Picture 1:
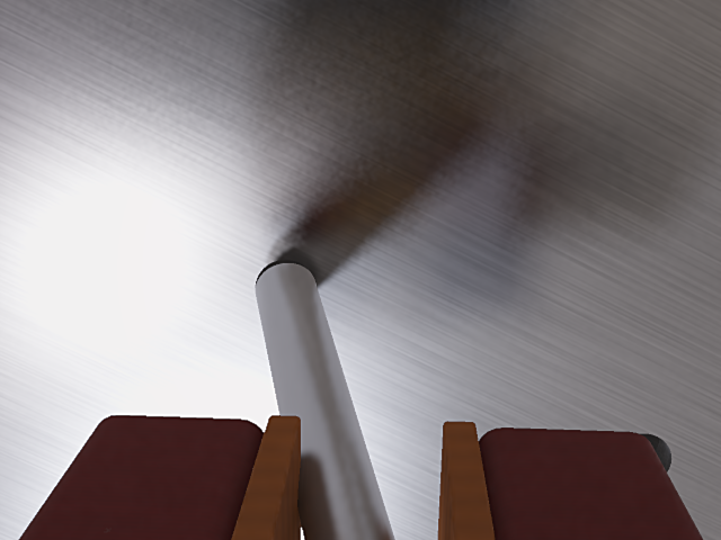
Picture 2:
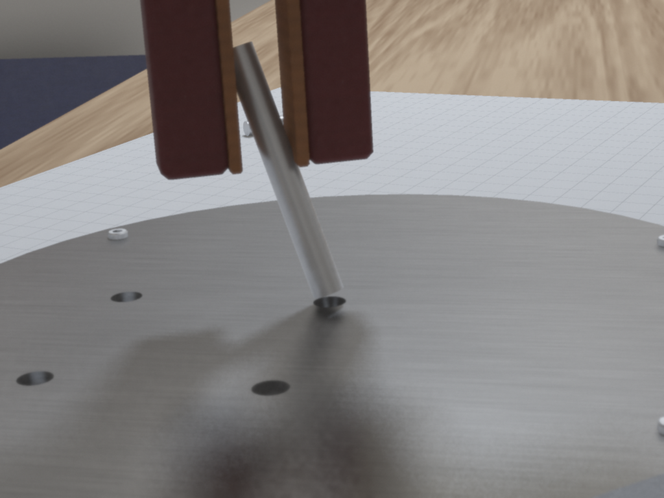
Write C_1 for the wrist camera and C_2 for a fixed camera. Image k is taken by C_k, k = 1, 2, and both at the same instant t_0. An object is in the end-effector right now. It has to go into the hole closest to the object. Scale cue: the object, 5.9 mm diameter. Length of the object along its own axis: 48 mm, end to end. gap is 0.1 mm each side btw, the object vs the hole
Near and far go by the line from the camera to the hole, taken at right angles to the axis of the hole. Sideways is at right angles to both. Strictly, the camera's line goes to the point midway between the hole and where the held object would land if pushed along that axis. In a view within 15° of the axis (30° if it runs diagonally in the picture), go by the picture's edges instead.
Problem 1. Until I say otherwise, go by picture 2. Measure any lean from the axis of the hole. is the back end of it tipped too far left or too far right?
left

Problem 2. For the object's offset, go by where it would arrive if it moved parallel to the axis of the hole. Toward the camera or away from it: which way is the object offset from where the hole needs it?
Toward

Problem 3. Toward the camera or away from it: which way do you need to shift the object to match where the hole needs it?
Away

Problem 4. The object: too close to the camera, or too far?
Too close

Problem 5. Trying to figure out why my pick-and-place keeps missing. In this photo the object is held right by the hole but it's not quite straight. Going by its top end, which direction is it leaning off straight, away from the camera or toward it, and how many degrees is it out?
Away from the camera, 11°
